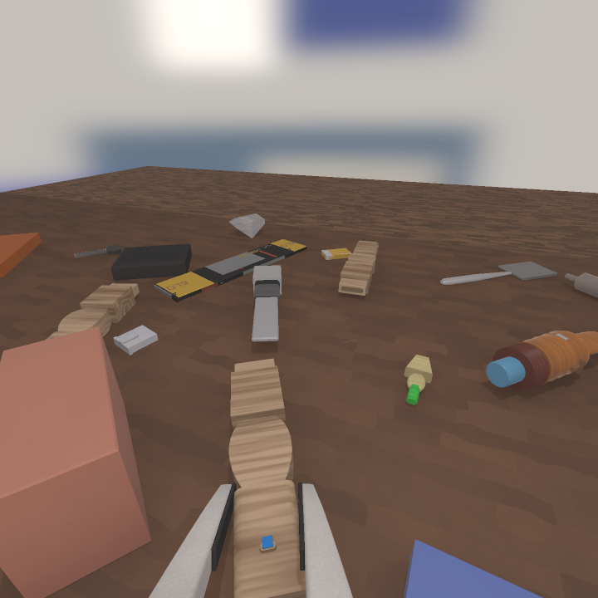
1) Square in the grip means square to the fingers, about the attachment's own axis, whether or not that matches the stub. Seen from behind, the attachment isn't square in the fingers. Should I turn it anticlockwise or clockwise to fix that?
clockwise

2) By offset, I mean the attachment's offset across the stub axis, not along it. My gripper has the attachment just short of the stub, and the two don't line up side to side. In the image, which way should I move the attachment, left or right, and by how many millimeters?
Right, 5.2 mm

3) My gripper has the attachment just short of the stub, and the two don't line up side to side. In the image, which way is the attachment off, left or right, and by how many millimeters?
Left, 5.2 mm

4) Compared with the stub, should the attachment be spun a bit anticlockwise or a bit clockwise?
clockwise

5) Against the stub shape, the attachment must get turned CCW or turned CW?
CW

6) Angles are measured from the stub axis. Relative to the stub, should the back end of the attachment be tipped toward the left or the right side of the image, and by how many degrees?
Toward the left side, 6 degrees

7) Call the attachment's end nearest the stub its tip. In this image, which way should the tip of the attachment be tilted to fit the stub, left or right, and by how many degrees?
Right, 6 degrees

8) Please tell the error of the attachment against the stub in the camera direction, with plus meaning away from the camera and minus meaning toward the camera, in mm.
+1.2 mm

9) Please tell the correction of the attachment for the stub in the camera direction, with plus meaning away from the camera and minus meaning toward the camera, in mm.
-1.2 mm
